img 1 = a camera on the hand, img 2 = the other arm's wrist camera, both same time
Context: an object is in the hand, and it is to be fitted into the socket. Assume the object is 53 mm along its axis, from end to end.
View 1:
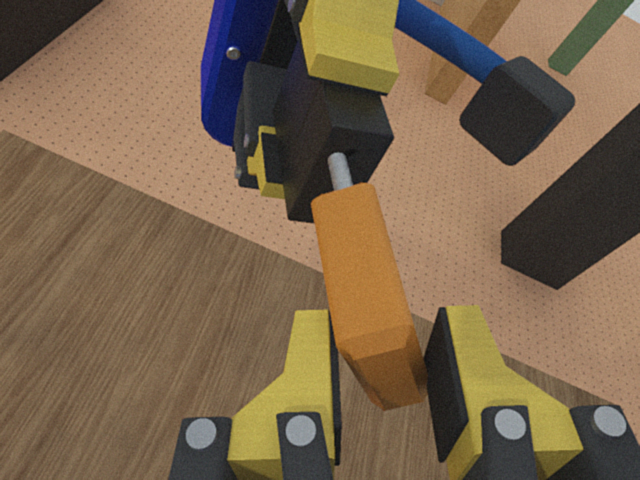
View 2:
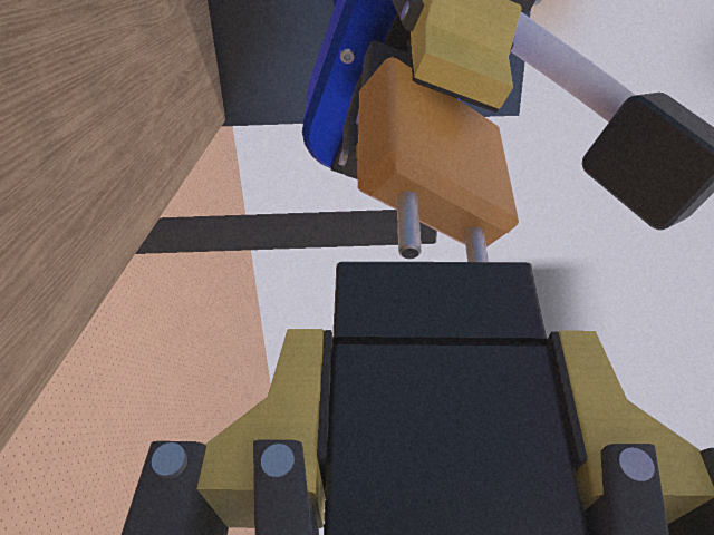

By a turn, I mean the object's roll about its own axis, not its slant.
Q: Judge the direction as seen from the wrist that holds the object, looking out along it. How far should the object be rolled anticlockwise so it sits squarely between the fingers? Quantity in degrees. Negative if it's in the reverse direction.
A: -14
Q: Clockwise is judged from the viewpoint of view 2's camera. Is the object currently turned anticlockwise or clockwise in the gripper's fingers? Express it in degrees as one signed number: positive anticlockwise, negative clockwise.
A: -14
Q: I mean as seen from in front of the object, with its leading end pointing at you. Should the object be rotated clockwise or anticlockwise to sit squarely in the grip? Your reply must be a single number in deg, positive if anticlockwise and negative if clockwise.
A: 14
